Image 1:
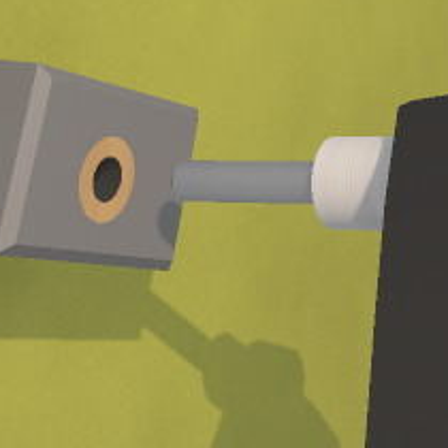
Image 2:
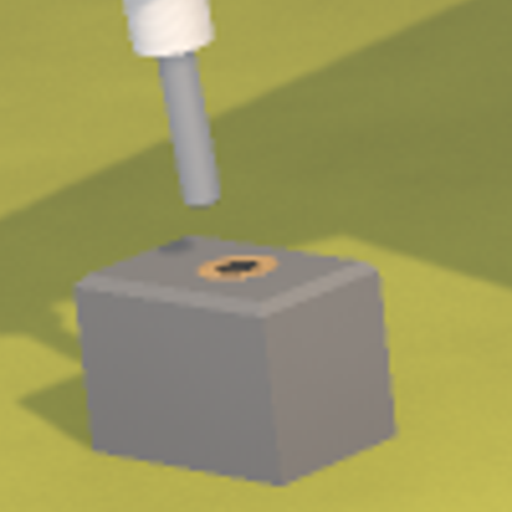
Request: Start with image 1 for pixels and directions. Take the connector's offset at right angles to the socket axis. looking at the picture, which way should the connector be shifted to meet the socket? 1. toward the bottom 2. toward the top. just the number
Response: 1
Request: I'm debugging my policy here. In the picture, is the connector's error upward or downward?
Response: Upward
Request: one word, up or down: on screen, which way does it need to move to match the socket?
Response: down
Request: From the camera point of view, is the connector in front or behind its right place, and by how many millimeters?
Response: Behind, 3 mm
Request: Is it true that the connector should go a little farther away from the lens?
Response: No
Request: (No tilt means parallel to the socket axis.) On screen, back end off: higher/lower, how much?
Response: Higher, 6°
